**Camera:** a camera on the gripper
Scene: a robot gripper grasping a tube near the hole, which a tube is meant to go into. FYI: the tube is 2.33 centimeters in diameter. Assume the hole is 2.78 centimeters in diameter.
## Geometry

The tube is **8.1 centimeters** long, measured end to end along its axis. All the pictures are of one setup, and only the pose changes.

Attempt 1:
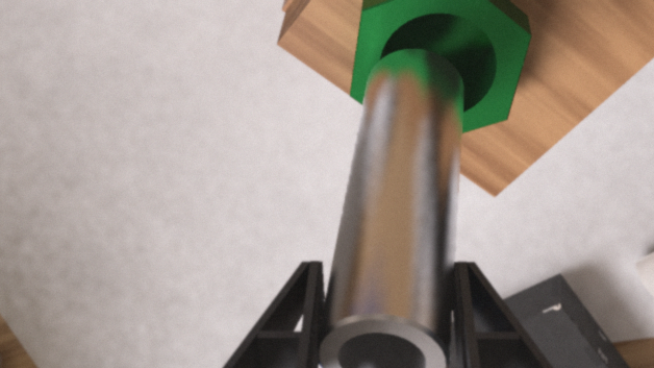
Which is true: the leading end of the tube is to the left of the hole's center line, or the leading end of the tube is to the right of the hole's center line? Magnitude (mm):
Left, 5.4 mm

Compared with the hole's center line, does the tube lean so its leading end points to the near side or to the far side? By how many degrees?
Near side, 3.6°

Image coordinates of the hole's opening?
[437, 68]

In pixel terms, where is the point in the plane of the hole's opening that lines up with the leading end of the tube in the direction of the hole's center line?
[415, 83]

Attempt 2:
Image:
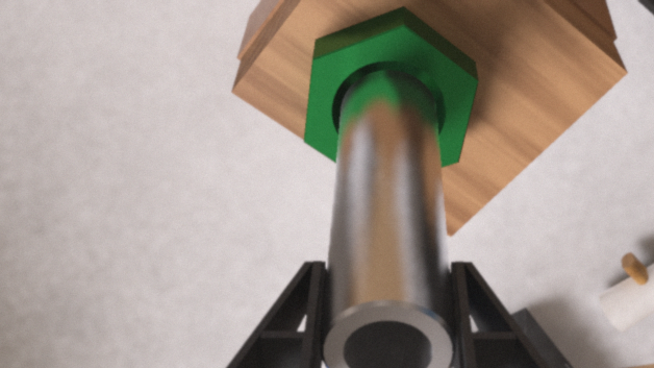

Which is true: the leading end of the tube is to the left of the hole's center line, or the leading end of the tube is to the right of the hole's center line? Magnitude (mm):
0.0 mm

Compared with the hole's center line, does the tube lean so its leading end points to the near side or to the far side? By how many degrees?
0.0°

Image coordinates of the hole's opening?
[388, 113]

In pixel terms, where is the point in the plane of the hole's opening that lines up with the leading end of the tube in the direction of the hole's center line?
[388, 113]

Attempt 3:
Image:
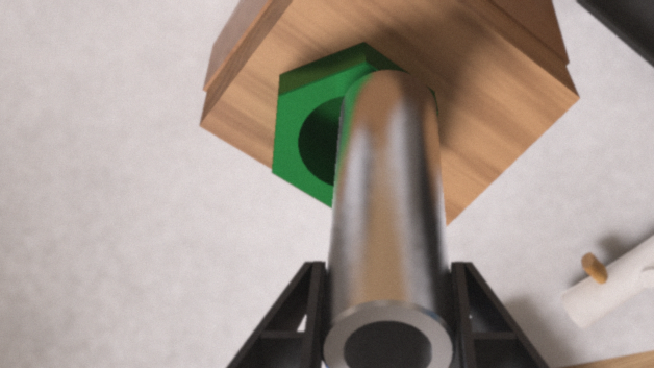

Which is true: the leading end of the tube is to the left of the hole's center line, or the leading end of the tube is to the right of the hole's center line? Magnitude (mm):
Right, 9.3 mm

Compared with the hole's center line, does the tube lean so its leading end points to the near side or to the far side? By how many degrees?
Far side, 1.1°

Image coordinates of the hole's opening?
[353, 144]

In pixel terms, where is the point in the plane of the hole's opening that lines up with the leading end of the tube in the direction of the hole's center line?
[388, 109]

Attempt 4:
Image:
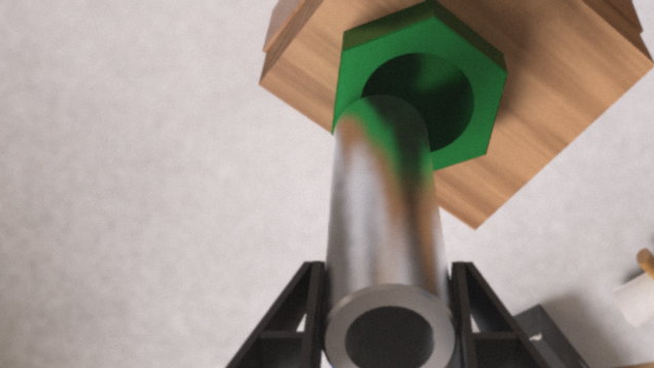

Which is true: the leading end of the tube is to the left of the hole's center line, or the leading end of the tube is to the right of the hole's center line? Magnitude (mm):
Left, 9.1 mm

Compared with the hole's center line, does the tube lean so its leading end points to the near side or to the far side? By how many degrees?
Far side, 6.5°

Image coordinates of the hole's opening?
[417, 105]

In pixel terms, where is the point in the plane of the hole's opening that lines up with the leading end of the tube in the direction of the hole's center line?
[380, 135]

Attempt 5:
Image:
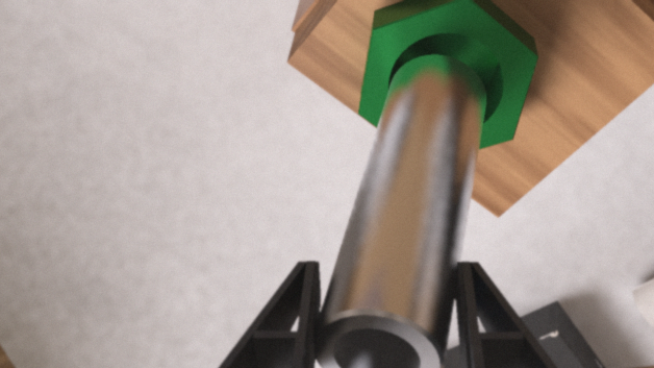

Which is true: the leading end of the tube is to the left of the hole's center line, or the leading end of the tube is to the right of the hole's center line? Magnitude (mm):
Left, 2.1 mm

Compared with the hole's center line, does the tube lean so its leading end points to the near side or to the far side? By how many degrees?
Near side, 4.2°

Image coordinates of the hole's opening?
[445, 87]

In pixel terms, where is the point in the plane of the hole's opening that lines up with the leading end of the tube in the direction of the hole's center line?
[437, 89]

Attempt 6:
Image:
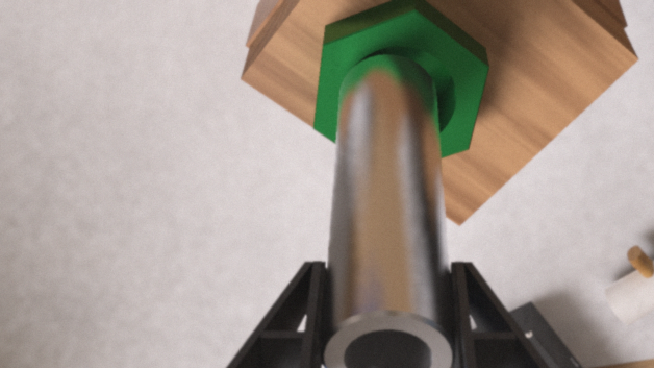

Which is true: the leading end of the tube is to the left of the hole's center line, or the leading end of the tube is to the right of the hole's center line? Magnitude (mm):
Left, 2.6 mm

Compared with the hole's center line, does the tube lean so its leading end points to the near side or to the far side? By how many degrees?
Near side, 4.2°

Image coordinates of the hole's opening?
[398, 99]

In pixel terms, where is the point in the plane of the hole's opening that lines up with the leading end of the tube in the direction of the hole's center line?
[387, 94]
